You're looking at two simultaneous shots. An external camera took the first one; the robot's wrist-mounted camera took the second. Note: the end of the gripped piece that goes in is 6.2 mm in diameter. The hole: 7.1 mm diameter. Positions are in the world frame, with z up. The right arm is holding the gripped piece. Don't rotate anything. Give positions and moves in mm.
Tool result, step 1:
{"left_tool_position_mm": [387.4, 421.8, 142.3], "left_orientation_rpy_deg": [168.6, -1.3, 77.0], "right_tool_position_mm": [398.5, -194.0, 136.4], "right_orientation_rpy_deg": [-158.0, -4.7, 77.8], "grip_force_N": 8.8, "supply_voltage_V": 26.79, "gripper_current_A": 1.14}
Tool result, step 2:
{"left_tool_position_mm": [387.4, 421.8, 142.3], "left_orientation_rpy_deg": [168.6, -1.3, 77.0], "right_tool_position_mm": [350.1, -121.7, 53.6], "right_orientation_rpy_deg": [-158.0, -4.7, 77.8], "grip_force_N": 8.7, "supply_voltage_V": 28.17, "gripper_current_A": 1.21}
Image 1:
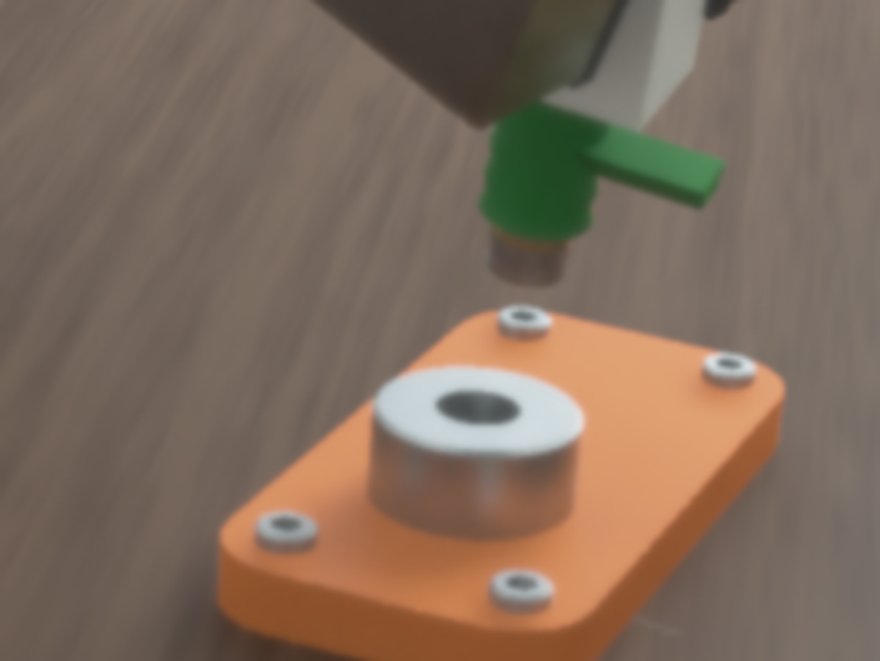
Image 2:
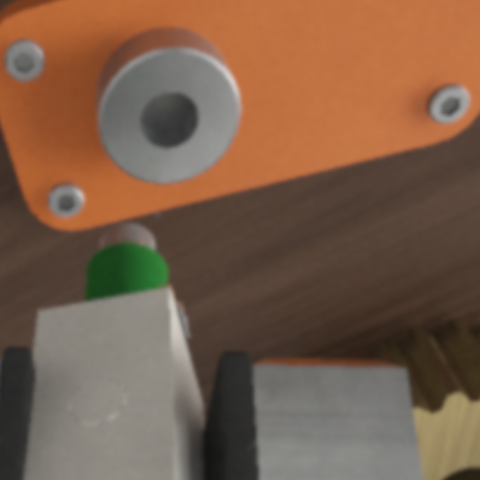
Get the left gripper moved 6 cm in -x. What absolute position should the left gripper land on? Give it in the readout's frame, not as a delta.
[327.4, 421.8, 142.3]

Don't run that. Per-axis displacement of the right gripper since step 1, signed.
[-48.4, 72.3, -82.8]
